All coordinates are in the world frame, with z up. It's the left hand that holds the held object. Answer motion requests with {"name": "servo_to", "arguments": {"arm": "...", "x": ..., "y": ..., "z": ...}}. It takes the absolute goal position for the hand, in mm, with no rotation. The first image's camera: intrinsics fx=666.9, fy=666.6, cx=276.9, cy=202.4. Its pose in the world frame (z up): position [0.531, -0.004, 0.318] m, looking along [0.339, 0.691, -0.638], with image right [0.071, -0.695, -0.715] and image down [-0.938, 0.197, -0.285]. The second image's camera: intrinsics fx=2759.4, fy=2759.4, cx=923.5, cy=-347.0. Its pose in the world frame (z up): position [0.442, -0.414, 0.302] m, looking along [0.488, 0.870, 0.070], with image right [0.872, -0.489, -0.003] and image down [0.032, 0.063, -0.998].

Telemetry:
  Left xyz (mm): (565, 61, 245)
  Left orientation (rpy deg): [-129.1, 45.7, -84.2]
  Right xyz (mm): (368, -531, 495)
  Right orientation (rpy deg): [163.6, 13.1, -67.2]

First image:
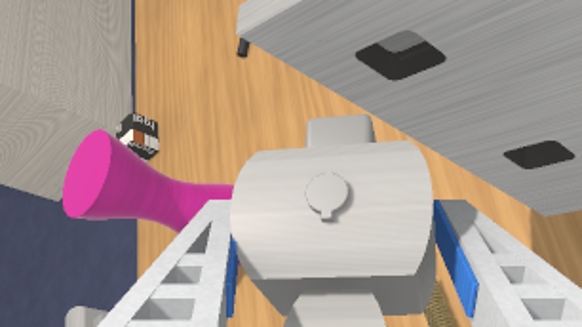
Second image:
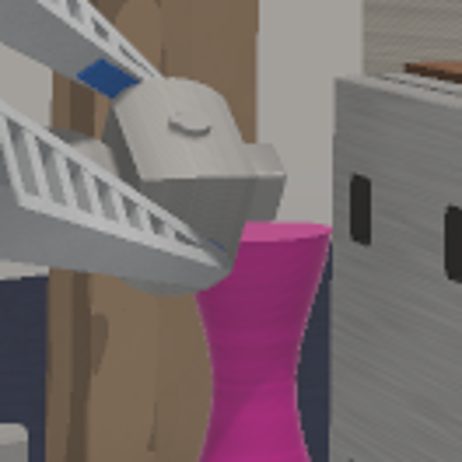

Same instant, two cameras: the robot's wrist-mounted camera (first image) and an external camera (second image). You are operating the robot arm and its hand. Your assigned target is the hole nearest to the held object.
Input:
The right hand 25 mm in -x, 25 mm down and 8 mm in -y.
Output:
{"name": "servo_to", "arguments": {"arm": "right", "x": 343, "y": -539, "z": 470}}
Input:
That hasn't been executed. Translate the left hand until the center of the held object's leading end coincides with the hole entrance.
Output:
{"name": "servo_to", "arguments": {"arm": "left", "x": 578, "y": 53, "z": 240}}
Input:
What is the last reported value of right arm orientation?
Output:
[163.6, 13.1, -67.2]
